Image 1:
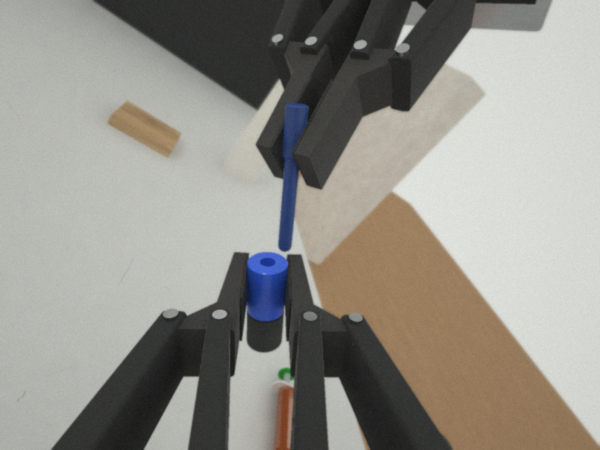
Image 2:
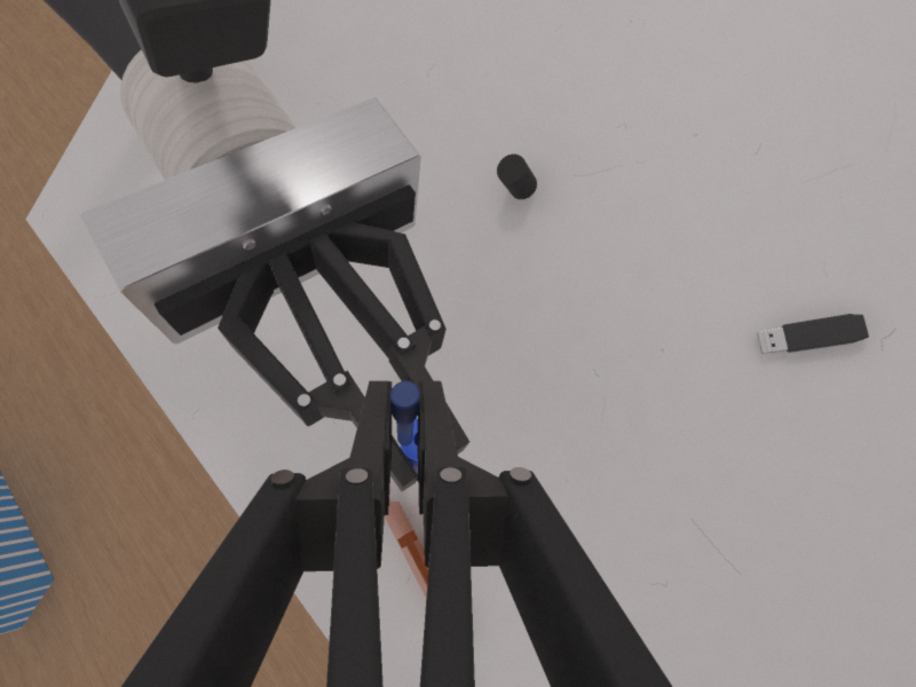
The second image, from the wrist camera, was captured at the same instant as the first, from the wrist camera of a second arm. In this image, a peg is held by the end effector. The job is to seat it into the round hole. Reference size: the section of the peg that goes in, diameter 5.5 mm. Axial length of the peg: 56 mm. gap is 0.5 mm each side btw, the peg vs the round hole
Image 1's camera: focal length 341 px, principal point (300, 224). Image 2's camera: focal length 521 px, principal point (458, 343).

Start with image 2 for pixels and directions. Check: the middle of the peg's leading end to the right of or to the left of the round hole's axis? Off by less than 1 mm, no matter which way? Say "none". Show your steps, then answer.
Leading end at (405, 439), round hole at (422, 439)
Gap along the axis ≈ 7.0 mm
Pushed straight in, it lands at (405, 444)
Its miss has a component of 17.1 px to the left
Scale that way ≈ 2.67 px/mm
Offset = 17.1 / 2.67 = 6.4 mm
Answer: left
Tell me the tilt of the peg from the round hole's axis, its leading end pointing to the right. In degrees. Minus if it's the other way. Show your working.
Leading end at (405, 439)
50 mm back along its center line: (405, 401)
If it were straight, that would be at (405, 396)
The difference has a component of 0.5 px to the left
At about 3.66 px/mm, that's 0.5 / 3.66 = 0.1 mm
Its back end leans asin(0.1 / 50) = 0° that way
Answer: 0
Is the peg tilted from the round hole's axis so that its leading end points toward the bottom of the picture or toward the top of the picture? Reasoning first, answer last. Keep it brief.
Leading end at (405, 439)
50 mm back along its center line: (405, 401)
If it were straight, that would be at (405, 396)
The difference has a component of 4.7 px toward the bottom of the picture
At about 3.49 px/mm, that's 4.7 / 3.49 = 1.3 mm
Its back end leans asin(1.3 / 50) = 1° that way, so its leading end points toward the top of the picture
Answer: up
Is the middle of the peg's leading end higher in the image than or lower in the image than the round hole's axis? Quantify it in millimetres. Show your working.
Leading end at (405, 439), round hole at (422, 439)
Gap along the axis ≈ 7.0 mm
Pushed straight in, it lands at (405, 444)
Its miss has a component of 5.7 px toward the bottom of the picture
Scale that way ≈ 2.64 px/mm
Offset = 5.7 / 2.64 = 2.2 mm
Answer: 2.2 mm lower
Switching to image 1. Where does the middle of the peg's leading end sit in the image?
(284, 250)
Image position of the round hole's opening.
(267, 262)
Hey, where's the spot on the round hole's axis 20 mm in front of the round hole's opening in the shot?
(269, 219)
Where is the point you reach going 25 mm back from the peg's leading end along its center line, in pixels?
(289, 193)
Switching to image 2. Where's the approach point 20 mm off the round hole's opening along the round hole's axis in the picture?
(424, 425)
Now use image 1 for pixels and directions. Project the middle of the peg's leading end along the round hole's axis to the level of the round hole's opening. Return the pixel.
(283, 265)
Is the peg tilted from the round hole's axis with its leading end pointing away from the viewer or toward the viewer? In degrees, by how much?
1 degree toward
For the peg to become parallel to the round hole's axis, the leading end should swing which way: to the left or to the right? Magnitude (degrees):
1 degree right
